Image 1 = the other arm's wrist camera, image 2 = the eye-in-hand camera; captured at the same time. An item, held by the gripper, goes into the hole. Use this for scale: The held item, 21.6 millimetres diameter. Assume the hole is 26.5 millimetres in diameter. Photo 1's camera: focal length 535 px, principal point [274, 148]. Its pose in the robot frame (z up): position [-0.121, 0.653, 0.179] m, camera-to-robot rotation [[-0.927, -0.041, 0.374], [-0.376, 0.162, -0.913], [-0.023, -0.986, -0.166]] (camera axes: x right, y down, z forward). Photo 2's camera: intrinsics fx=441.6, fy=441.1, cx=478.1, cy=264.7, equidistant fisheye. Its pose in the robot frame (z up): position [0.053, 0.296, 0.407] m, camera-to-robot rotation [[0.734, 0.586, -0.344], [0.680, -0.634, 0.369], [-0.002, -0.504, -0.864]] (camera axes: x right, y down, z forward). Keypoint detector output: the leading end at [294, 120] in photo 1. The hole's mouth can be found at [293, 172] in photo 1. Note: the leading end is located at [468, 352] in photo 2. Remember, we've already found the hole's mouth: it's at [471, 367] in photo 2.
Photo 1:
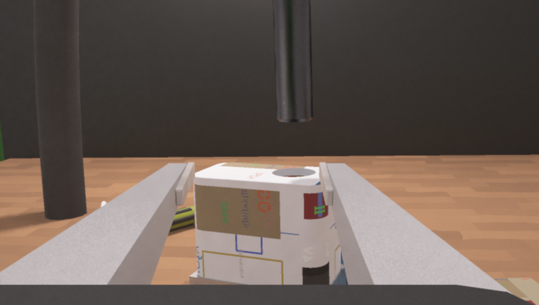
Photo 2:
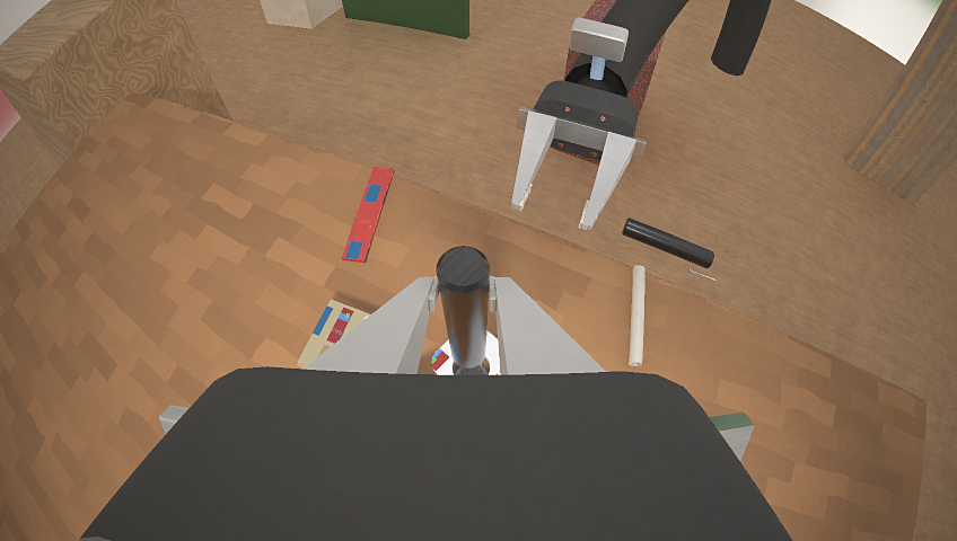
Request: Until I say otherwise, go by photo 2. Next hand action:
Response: It's lined up and straight, so guide it straight in.

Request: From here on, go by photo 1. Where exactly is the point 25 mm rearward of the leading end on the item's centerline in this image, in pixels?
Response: [293, 78]

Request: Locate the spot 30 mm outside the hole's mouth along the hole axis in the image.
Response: [293, 122]

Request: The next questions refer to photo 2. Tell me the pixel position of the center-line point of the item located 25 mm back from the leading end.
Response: [467, 339]

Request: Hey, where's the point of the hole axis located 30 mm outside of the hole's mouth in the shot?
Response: [470, 353]

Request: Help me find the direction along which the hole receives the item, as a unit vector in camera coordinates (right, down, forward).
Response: [0.00, 0.50, 0.86]

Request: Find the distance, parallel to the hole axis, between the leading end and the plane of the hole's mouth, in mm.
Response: 31 mm

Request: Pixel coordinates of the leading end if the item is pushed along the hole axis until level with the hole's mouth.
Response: [469, 367]

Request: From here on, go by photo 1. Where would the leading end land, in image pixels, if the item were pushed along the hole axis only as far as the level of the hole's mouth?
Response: [295, 172]
